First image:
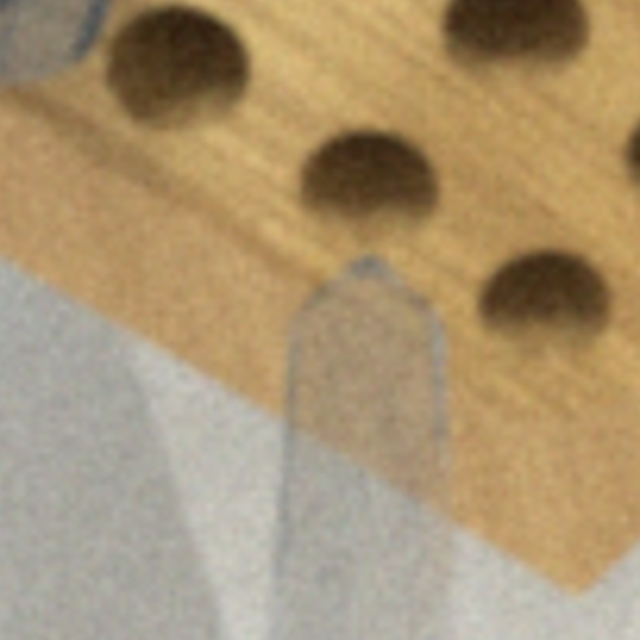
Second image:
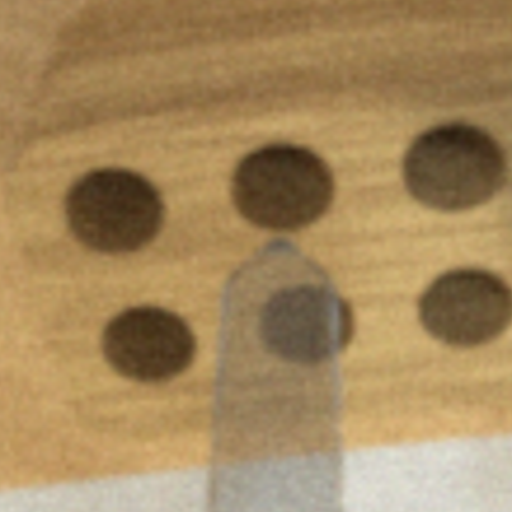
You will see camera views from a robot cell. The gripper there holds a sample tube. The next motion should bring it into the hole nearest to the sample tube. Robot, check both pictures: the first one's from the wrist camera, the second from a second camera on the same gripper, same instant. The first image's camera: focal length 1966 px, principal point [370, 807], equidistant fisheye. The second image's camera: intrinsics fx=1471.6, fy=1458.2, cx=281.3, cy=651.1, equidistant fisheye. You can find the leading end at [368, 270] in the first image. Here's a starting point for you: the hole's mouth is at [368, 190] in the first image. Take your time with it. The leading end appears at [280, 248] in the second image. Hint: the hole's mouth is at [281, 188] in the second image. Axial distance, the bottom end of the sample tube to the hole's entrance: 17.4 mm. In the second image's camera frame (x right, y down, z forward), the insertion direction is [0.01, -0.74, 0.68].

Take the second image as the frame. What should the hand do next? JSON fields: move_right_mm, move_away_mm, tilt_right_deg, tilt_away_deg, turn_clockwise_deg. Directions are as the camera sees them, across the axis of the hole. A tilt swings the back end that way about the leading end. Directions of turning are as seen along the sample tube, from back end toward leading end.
{"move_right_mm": 0.1, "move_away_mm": -0.1, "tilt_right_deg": 0, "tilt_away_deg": 0, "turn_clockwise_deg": 0}
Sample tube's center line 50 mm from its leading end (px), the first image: [362, 578]
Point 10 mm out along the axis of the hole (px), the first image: [367, 234]
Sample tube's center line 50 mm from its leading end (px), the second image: [276, 479]
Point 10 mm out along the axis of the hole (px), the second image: [281, 221]
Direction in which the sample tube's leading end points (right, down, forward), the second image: [0.01, -0.74, 0.68]
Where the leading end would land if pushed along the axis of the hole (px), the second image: [281, 188]
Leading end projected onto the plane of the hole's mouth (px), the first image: [370, 190]
